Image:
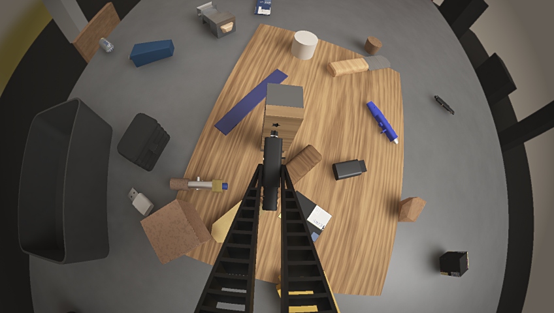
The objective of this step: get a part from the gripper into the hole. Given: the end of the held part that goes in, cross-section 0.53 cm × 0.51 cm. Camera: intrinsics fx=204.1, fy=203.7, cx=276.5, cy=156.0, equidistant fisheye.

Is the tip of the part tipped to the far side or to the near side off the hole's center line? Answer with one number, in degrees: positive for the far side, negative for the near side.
-9

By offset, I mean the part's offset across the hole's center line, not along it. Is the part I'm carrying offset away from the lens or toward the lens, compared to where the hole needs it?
It's offset away from the lens.

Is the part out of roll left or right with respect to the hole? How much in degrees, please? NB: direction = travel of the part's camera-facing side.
Unclear from this view: probably between 52° left and 9° right. I'd look again from closer, or from another side.
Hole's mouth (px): (275, 125)
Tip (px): (274, 131)
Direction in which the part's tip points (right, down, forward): [0.05, -0.99, 0.16]
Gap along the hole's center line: 3 mm
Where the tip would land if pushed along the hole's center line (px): (274, 127)
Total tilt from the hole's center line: 9°
